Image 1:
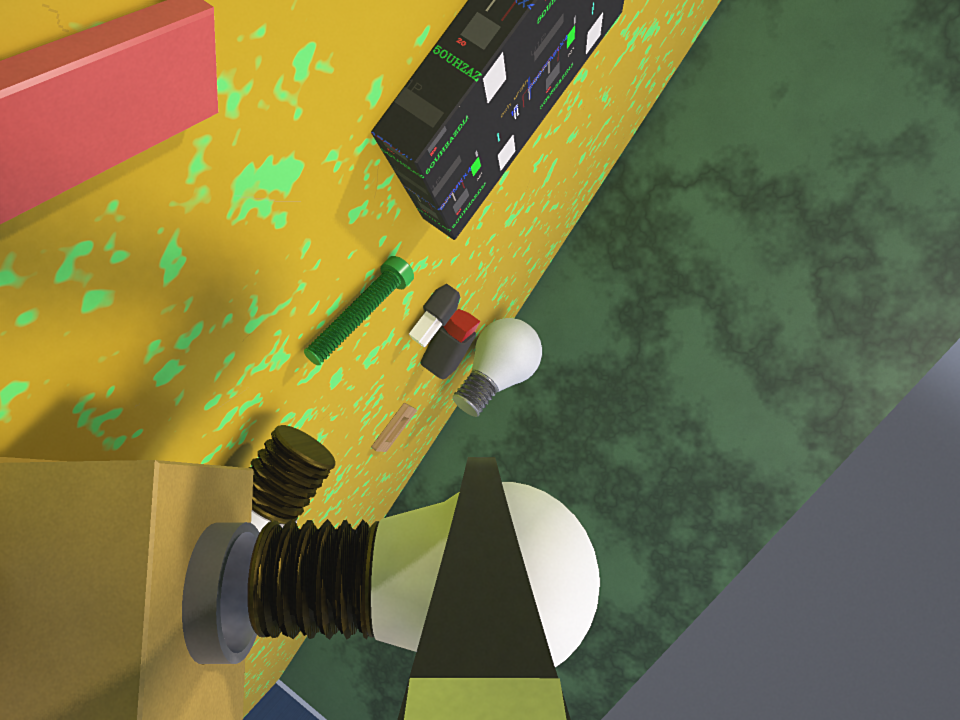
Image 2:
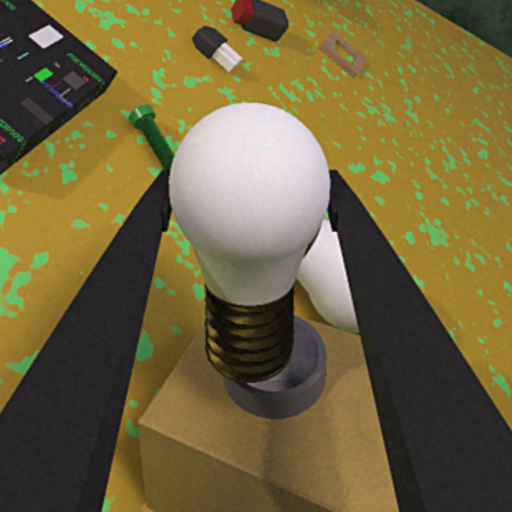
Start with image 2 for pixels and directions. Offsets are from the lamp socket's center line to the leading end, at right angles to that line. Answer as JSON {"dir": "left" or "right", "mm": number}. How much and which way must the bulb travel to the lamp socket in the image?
{"dir": "right", "mm": 7.3}

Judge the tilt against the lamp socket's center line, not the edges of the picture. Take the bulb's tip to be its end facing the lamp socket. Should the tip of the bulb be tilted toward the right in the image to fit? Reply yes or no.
yes

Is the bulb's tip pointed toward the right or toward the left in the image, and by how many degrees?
Toward the left, 2°

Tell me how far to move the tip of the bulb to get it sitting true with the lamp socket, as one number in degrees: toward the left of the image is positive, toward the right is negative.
-2°

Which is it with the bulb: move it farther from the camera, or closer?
Move it farther from the camera, 6.3 mm.
